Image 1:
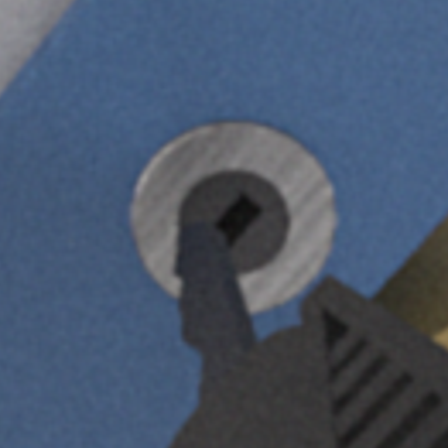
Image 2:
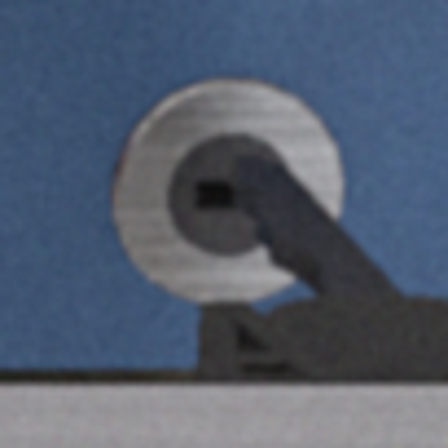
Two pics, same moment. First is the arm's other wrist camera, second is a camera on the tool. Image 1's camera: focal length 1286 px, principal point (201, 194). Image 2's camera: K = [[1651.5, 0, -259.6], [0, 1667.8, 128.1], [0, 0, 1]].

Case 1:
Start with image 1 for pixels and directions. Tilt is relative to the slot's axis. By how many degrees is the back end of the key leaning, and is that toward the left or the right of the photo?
7°, toward the right.

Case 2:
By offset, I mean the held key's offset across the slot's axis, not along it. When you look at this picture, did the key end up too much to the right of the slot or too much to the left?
left

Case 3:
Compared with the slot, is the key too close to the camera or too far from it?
Too close

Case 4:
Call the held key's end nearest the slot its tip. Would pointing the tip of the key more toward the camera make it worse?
Yes
